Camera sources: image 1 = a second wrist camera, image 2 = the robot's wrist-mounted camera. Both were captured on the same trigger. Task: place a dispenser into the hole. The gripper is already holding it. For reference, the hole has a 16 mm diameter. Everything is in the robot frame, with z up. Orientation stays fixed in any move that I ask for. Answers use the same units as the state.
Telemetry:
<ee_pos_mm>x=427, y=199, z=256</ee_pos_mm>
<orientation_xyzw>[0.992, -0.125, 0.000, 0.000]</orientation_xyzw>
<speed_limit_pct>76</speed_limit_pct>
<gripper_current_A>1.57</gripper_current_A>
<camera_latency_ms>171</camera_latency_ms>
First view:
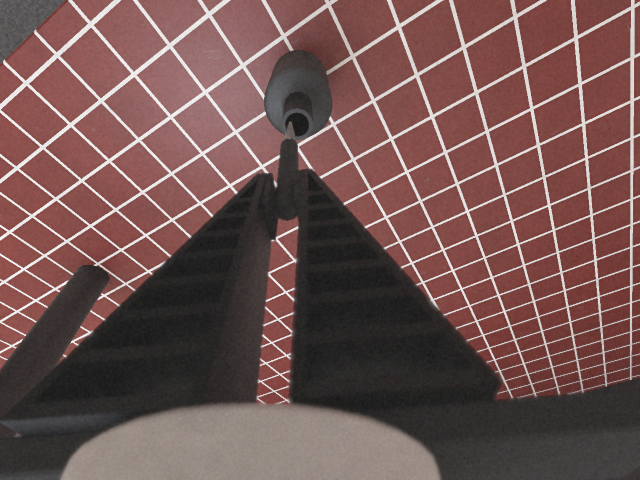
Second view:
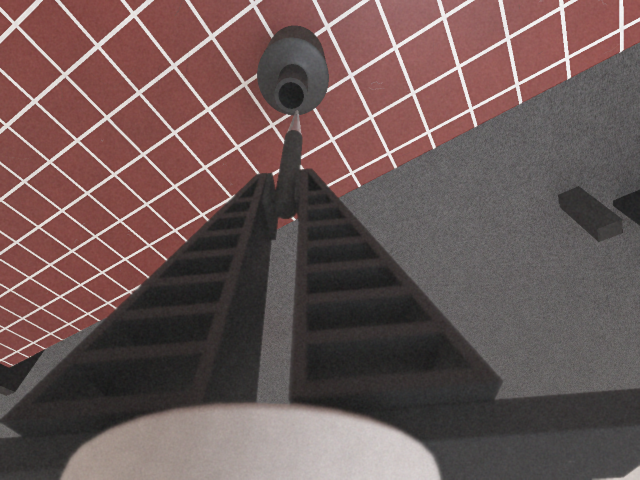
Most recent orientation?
[0.992, -0.125, 0.000, 0.000]

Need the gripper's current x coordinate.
427
